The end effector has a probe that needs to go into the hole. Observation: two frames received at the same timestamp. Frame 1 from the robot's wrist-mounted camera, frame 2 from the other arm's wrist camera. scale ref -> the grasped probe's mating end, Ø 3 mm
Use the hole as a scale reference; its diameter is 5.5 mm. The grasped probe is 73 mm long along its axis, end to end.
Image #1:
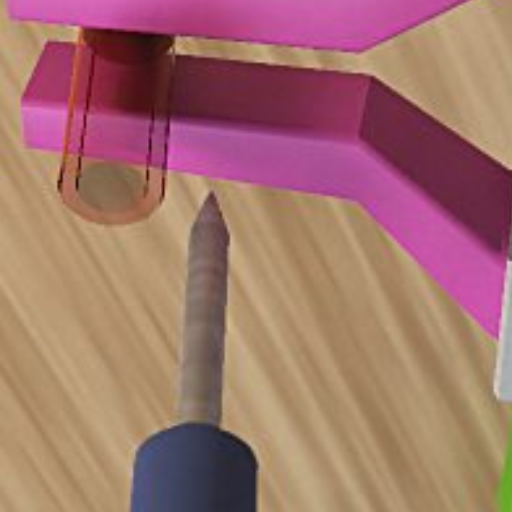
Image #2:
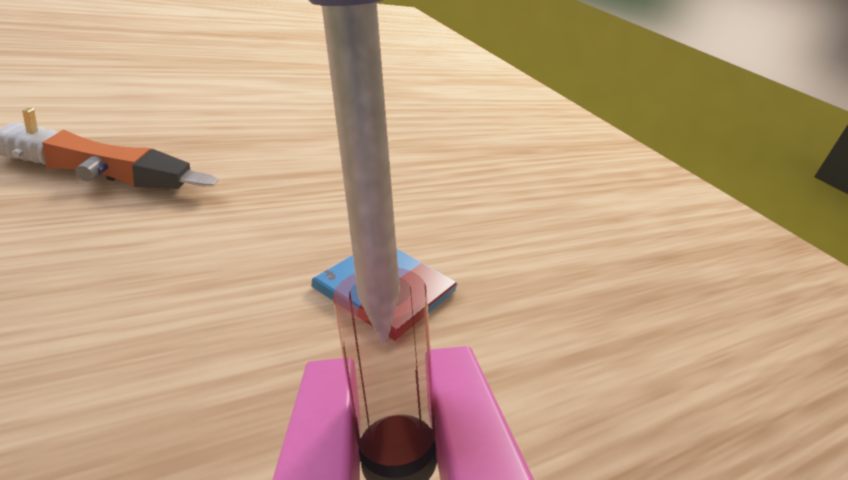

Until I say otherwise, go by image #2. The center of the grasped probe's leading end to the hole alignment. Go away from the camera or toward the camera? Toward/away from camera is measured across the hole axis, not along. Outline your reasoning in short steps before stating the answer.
Image #2: tip at (384, 341), hole at (380, 291)
Image #1: tip at (211, 193), hole at (111, 187)
Let g be the gap along the axis, d the offset away from image #2's camera, and s the offset to the right in image #2
s ≈ -0.1 mm
In image #2 it looks -3.8 mm out along the axis: 0.82 g + 0.57 d = -3.8
In image #1 it looks 7.6 mm across the axis (right is positive): -0.99 d - 0.17 s = 7.6
Solving: g = 0.7 mm, d = -7.7 mm
So: away
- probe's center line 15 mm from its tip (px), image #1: (203, 340)
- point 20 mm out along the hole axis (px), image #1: (90, 388)
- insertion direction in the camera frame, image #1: [0.03, -0.66, 0.75]
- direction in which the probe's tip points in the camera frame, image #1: [0.04, -0.66, 0.75]
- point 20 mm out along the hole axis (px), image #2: (353, 59)
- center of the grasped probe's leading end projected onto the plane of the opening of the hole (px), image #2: (384, 349)
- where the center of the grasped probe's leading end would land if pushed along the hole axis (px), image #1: (211, 186)
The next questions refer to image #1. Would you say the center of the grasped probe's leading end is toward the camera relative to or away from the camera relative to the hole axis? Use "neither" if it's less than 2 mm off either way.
neither
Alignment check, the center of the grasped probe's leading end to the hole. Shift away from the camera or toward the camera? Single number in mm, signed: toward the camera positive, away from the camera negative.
-0.9
